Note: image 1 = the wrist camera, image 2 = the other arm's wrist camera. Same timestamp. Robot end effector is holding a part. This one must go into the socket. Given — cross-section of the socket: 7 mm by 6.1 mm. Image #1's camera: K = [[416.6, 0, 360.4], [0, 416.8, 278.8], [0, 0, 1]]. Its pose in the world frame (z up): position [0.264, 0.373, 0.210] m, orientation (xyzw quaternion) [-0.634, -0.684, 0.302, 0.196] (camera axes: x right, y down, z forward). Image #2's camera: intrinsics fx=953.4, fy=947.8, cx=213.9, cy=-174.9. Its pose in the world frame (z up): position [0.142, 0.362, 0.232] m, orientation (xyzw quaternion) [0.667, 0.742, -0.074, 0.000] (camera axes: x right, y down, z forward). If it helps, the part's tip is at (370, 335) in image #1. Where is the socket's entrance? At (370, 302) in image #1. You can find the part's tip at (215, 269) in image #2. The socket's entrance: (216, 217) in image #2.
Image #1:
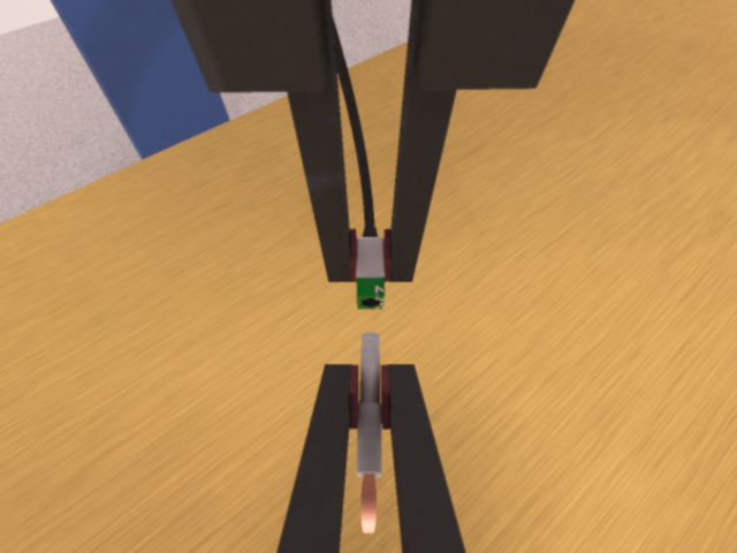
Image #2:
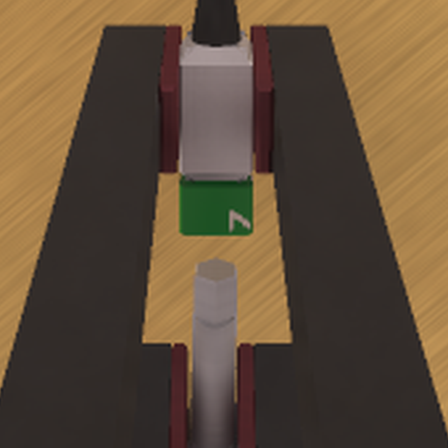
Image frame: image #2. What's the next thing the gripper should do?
Shift the part 4 mm towards the camera. Then slide it straight in.
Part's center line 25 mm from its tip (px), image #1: (369, 414)
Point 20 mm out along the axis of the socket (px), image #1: (371, 361)
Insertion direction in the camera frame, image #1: [0.01, -0.86, 0.51]
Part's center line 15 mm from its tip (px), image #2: (213, 372)
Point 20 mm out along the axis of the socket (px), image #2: (216, 361)
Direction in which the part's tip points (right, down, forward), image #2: [0.02, -0.99, -0.10]
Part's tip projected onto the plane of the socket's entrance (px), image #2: (215, 201)
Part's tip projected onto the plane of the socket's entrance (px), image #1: (370, 308)
